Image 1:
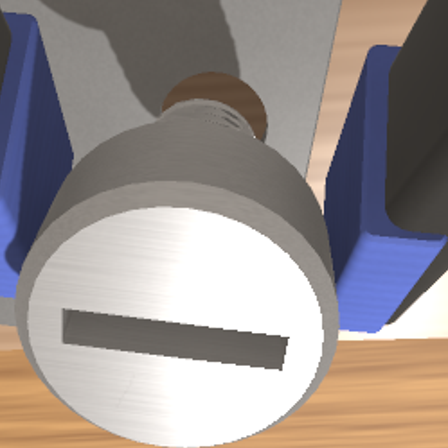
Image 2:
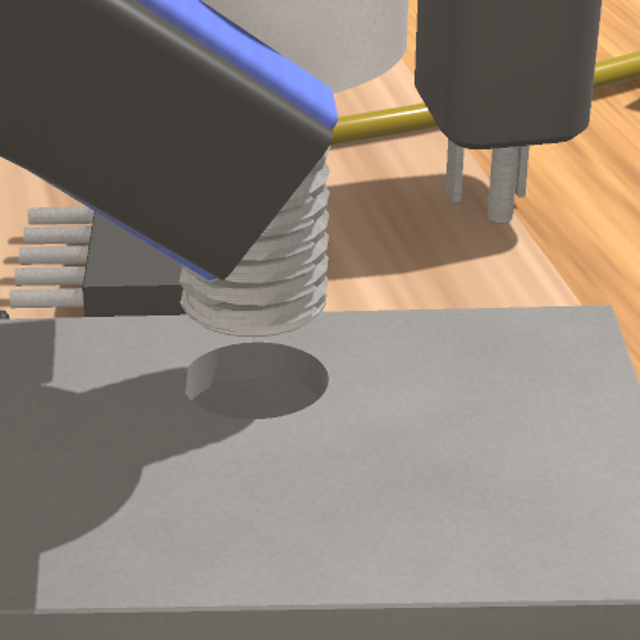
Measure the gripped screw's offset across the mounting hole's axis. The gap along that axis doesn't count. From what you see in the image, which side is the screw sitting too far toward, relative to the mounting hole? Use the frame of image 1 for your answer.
The left
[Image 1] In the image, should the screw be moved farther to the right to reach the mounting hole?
Yes
